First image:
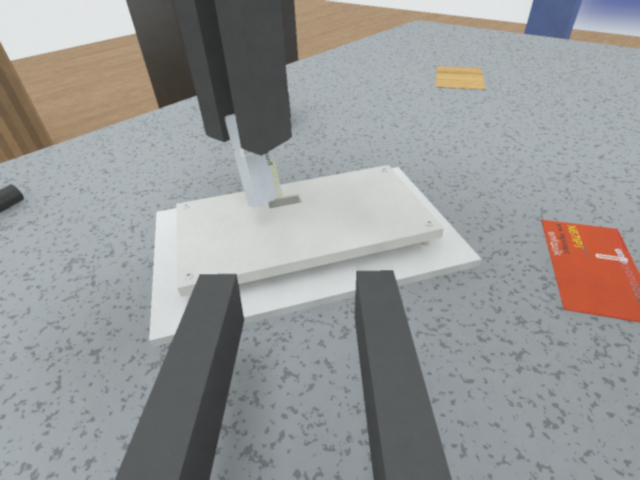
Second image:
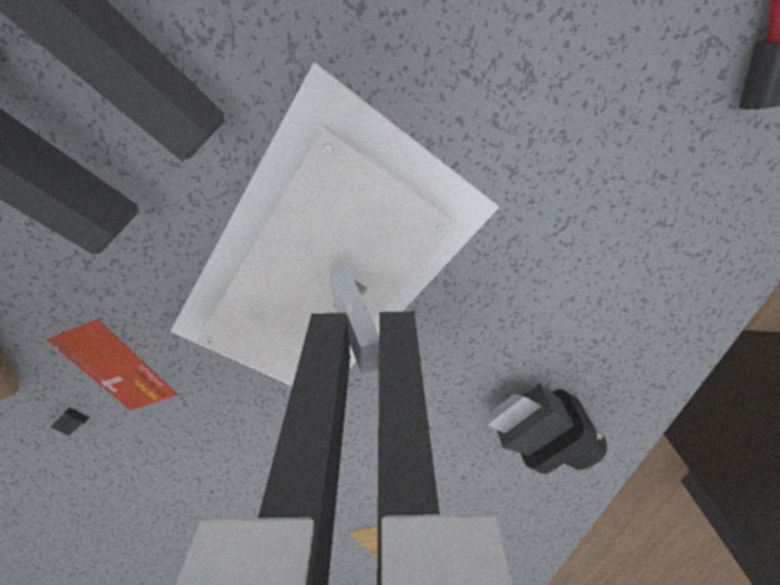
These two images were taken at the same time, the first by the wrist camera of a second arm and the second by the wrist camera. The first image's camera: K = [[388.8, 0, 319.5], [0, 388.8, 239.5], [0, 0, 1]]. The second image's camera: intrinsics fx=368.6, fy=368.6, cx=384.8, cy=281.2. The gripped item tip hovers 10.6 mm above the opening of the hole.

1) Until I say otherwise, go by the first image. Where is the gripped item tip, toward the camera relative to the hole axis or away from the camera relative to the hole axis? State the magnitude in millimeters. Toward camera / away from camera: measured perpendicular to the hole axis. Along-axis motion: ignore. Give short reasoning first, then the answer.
The first image: tip at (266, 201), hole at (284, 200)
The second image: tip at (338, 279), hole at (350, 297)
Let g be the gap along the axis, d the offset away from the first image's camera, and s the offset to the right in the first image
s ≈ -10.0 mm
In the first image it looks 0.6 mm out along the axis: 0.83 g + 0.56 d + 0.02 s = 0.6
In the second image it looks -6.2 mm across the axis (right is positive): 0.83 d - 0.56 s = -6.2
Solving: g = 10.6 mm, d = -14.2 mm
So: toward, 14.2 mm

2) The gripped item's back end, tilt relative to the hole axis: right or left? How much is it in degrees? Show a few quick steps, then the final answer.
Tip at (266, 201)
20 mm back along its center line: (256, 164)
If it were straight, that would be at (261, 168)
The difference has a component of 4.2 px left
At about 2.01 px/mm, that's 4.2 / 2.01 = 2.1 mm
Its back end leans asin(2.1 / 20) = 6° that way, so its tip points right
So: left, 6°

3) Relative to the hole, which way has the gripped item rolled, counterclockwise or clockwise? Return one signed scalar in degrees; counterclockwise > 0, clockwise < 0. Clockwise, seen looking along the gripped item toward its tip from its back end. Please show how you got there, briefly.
Across its tip, its midline runs from (254, 206) to (277, 196)
Matched to the hole, that would run from (250, 205) to (281, 197)
So it's rolled about 37° counterclockwise
So: 37

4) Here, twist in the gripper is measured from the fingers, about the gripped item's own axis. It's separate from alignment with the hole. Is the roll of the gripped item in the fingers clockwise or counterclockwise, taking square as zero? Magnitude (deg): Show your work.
Across its tip, its midline runs from (254, 206) to (277, 196)
Square in the fingers, that would run from (254, 206) to (276, 196)
So it's rolled about 2° clockwise
So: clockwise, 2°

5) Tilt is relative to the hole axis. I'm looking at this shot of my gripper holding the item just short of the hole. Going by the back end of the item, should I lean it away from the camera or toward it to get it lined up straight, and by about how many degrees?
Toward the camera, 21°

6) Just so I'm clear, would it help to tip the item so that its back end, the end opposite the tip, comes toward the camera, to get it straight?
Yes
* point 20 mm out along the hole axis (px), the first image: (281, 170)
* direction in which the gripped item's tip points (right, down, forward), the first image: [0.19, 0.92, 0.33]
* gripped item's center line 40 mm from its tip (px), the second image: (366, 347)
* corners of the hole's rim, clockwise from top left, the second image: (353, 280), (367, 288), (347, 312), (333, 305)
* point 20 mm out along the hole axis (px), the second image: (347, 322)
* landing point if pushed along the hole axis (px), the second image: (340, 267)
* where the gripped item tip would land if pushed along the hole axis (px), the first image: (268, 217)

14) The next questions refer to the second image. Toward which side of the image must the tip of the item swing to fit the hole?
Right
